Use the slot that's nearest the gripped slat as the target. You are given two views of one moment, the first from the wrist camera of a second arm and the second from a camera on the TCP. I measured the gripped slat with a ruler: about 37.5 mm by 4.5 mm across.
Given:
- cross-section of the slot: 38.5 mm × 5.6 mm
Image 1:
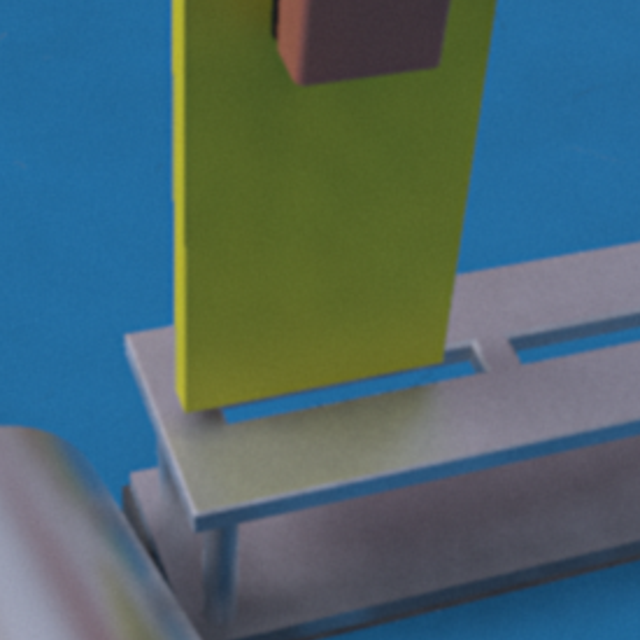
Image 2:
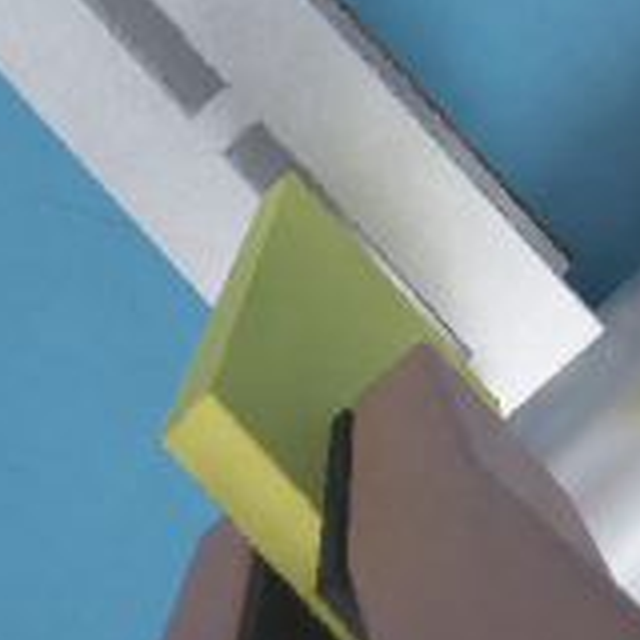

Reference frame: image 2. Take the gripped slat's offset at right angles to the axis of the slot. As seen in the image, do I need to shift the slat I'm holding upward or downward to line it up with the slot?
upward
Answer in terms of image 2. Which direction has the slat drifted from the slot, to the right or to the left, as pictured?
It has drifted to the right.
